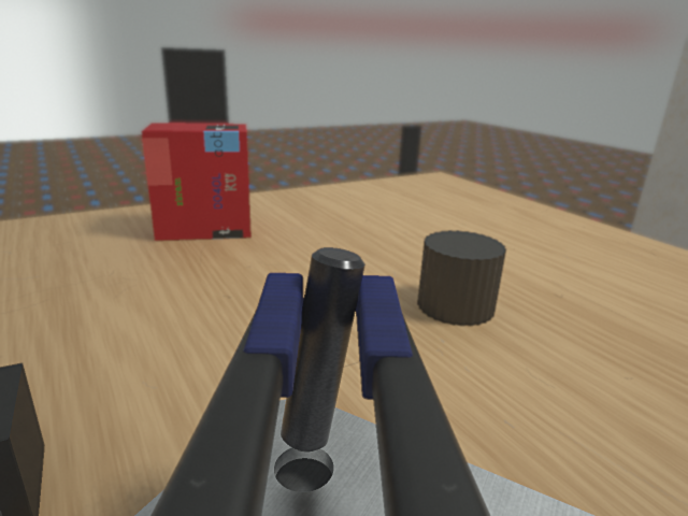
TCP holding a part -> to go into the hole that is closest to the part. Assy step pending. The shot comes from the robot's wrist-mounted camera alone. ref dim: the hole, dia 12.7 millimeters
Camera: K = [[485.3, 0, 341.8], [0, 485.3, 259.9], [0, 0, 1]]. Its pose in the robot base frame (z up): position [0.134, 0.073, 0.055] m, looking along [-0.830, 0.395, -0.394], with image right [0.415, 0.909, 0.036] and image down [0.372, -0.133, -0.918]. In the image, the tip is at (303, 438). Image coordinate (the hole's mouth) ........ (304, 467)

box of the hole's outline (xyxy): [273, 445, 333, 492]
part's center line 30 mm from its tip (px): (329, 304)
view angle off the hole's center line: 44°
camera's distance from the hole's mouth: 11.2 cm
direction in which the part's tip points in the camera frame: [-0.18, 0.94, 0.28]
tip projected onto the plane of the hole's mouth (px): (303, 469)

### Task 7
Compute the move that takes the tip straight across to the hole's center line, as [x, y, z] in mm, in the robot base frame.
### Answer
[-0.5, 0.3, 0.0]

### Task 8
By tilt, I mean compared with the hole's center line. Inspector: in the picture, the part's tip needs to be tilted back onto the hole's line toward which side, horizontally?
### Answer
Right

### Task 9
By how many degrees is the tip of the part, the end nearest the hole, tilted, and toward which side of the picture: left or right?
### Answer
9° to the left

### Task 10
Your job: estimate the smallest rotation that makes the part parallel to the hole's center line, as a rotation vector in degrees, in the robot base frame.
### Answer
[11, 2, 0]

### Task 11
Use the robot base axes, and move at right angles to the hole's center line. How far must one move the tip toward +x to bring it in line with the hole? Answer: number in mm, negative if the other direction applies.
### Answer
-0.5

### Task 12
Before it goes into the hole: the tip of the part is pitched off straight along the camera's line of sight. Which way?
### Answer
Toward the lens

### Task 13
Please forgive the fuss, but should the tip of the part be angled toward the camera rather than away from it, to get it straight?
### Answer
No

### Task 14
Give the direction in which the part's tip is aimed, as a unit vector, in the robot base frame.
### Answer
[0.04, -0.18, -0.98]

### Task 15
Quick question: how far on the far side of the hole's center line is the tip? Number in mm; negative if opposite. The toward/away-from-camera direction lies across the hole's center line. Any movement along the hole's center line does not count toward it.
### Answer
-0.5
